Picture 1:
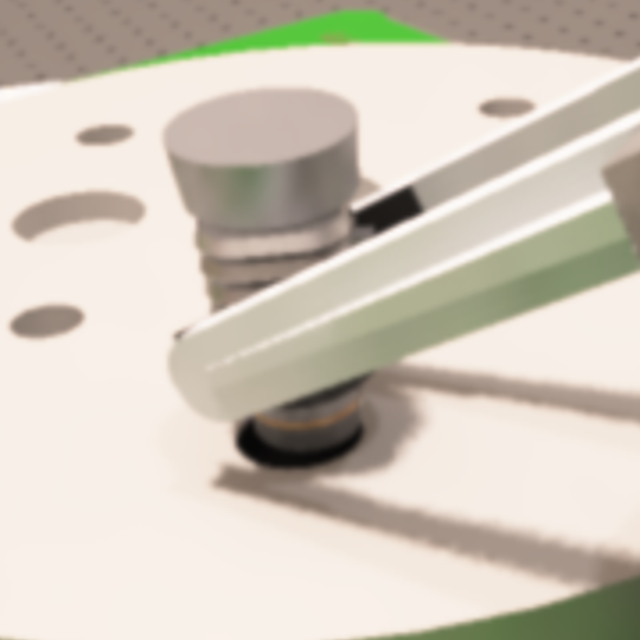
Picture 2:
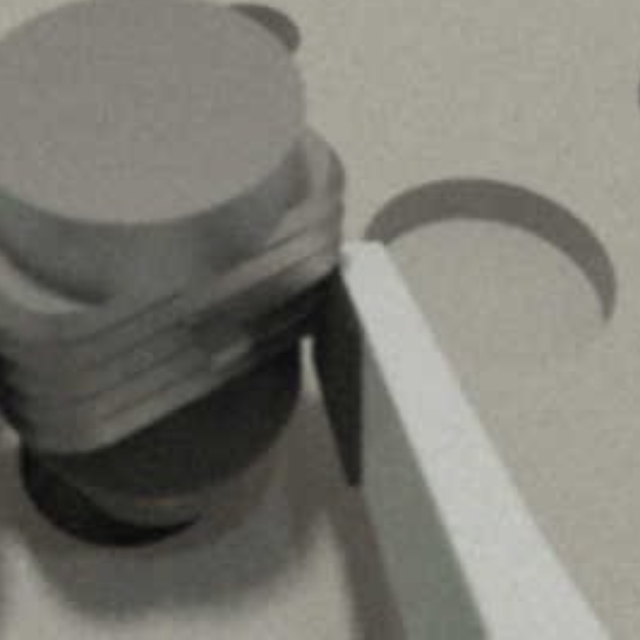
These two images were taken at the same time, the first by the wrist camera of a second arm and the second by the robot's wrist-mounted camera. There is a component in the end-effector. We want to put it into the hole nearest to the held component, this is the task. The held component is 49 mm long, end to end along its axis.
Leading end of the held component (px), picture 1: (310, 421)
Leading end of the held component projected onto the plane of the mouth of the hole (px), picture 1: (310, 424)
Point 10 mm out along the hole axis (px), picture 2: (120, 395)
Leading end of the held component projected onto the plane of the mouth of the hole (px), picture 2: (157, 454)
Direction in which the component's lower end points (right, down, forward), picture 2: [0.07, 0.77, 0.64]
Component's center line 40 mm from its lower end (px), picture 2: (138, 178)
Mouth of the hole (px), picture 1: (299, 434)

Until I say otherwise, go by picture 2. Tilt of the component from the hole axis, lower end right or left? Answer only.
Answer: Right

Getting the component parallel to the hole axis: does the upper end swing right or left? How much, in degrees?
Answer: Right, 2°
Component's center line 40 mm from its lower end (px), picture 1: (271, 188)
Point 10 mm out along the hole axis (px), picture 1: (291, 380)

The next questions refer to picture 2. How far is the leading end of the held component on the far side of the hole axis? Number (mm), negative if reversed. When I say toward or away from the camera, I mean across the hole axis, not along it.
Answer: 0
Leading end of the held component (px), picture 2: (157, 451)
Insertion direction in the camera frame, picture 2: [0.02, 0.76, 0.65]
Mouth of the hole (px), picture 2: (122, 454)
